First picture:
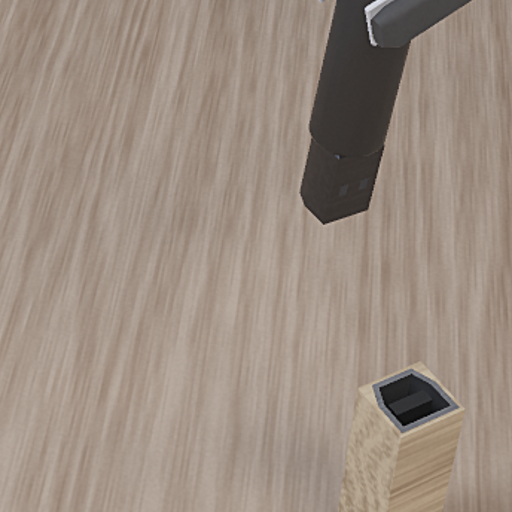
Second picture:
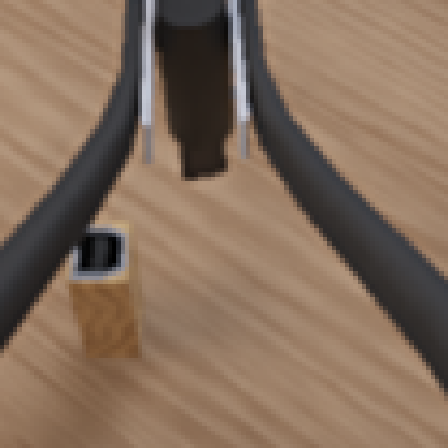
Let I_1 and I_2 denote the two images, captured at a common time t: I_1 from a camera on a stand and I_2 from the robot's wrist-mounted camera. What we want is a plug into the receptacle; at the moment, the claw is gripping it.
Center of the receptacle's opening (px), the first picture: (411, 398)
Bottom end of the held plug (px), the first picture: (330, 203)
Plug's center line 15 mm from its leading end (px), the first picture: (350, 118)
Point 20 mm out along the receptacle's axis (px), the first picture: (430, 298)
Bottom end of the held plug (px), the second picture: (204, 157)
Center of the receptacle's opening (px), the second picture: (99, 252)
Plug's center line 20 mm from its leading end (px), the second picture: (198, 94)
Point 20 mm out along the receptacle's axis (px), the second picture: (87, 194)
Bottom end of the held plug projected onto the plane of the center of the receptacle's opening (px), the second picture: (207, 229)
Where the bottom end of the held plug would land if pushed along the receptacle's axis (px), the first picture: (314, 325)
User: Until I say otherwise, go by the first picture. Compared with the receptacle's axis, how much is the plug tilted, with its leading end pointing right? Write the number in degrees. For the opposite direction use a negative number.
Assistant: -5
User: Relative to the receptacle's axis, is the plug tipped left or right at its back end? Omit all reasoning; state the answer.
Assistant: Right
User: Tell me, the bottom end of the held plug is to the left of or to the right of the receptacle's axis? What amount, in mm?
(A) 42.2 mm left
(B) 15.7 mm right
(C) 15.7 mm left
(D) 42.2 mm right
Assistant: C
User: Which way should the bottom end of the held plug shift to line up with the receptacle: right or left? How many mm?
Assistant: 15.7 mm right
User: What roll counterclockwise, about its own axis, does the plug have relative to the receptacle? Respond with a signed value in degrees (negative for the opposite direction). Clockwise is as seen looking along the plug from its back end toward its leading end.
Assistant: 3
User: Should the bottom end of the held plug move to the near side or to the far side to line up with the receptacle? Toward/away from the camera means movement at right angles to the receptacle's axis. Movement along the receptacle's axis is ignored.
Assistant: Near side
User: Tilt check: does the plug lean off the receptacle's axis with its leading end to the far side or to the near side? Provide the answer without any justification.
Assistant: Near side
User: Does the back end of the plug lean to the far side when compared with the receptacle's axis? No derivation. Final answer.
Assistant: Yes
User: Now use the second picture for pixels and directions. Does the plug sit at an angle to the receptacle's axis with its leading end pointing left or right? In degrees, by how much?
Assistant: 2 degrees right
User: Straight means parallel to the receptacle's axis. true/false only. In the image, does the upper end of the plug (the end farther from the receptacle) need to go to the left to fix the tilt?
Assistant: false
